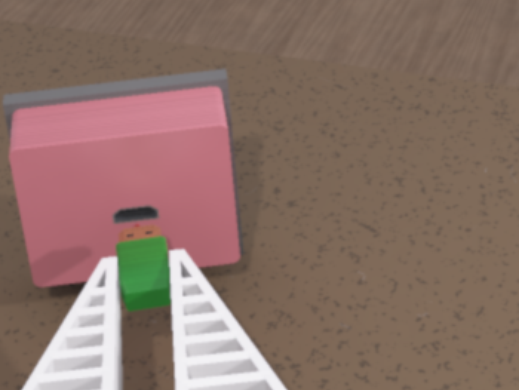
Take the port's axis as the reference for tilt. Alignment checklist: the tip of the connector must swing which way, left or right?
right
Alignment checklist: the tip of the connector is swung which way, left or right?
left
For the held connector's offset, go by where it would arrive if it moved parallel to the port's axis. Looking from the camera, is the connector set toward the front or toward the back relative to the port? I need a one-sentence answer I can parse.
It is set toward the front.
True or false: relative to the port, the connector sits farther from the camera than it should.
False
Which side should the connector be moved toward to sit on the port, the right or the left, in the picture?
left
